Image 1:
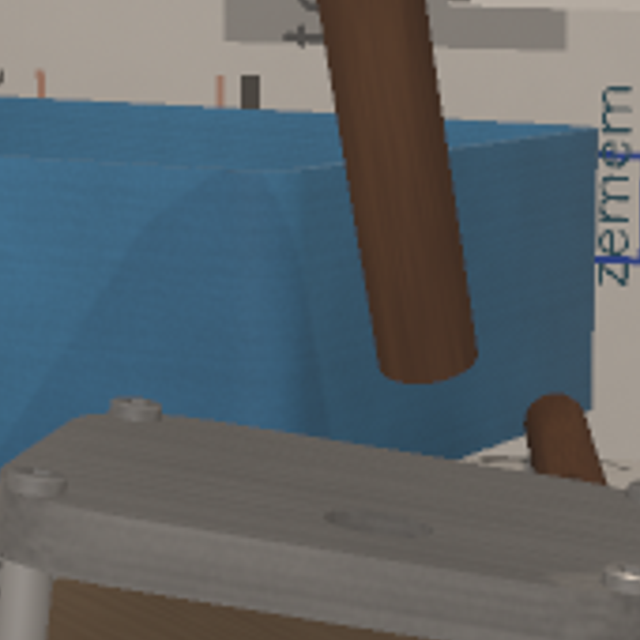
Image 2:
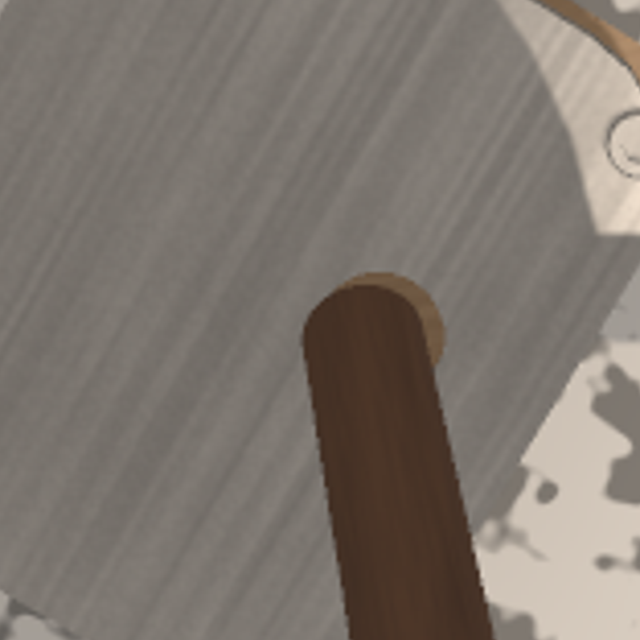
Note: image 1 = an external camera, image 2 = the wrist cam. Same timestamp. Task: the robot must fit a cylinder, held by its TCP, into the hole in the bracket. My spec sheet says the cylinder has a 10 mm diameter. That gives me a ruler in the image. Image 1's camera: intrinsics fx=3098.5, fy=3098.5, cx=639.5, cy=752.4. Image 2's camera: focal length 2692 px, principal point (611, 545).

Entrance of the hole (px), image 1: (379, 523)
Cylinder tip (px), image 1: (428, 359)
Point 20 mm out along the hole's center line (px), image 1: (405, 327)
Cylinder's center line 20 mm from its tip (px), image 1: (399, 176)
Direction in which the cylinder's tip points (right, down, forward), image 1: [0.10, 0.80, 0.59]
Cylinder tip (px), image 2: (363, 337)
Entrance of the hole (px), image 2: (380, 336)
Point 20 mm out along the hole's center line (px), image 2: (355, 377)
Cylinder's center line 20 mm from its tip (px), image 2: (390, 477)
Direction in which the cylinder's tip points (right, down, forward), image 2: [-0.18, -0.59, 0.79]
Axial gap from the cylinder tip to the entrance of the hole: 17.1 mm
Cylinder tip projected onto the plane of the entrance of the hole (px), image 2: (384, 305)
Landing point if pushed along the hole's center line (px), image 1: (405, 525)
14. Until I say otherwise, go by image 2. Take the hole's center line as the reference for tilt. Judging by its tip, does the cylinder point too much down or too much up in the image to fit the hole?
up
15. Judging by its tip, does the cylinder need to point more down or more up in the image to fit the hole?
down
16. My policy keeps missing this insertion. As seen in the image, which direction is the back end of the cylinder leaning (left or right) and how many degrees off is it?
Right, 11 degrees
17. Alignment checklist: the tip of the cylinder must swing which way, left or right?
right
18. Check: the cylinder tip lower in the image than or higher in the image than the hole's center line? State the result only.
Higher
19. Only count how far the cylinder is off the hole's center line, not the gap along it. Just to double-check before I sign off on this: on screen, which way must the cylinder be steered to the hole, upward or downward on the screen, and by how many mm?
Downward, 2.7 mm
